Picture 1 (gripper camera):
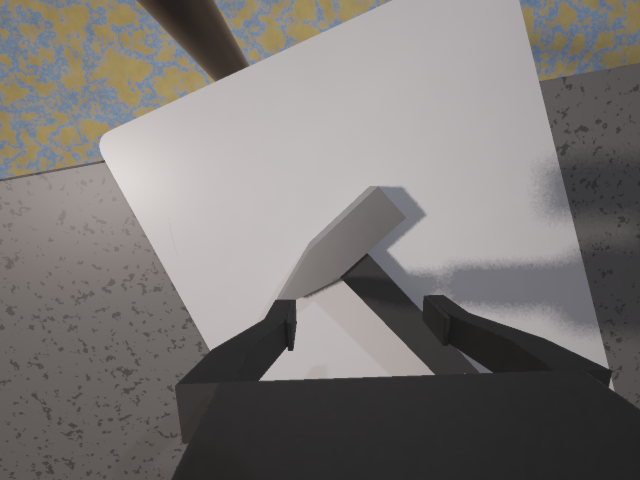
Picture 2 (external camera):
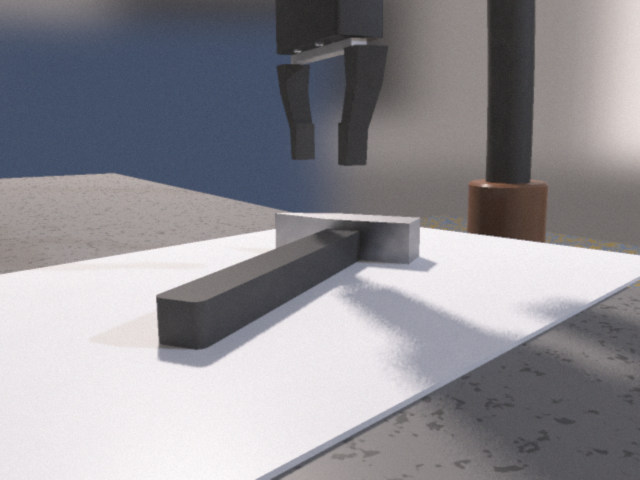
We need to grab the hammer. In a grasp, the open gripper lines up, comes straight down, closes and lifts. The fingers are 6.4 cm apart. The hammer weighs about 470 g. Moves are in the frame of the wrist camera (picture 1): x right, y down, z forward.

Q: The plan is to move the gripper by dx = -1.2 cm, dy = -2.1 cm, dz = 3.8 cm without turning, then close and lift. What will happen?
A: It's held firmly, and lifts cleanly.

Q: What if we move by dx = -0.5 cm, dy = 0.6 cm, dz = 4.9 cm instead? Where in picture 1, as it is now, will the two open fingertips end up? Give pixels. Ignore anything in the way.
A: (295, 301) and (389, 299)

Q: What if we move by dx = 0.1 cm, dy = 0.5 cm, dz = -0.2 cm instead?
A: (297, 323) and (425, 319)

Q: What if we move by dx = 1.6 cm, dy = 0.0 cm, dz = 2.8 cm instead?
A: (327, 299) and (433, 296)

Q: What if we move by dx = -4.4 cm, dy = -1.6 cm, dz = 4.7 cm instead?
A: (235, 270) and (331, 268)

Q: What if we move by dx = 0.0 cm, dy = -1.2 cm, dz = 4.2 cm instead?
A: (301, 276) and (399, 274)

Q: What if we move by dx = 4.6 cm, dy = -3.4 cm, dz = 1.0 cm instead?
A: (382, 243) and (499, 240)

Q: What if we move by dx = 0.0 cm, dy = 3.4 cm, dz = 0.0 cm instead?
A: (296, 379) and (422, 375)

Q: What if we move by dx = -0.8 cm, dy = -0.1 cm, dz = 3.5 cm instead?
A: (288, 296) and (390, 293)
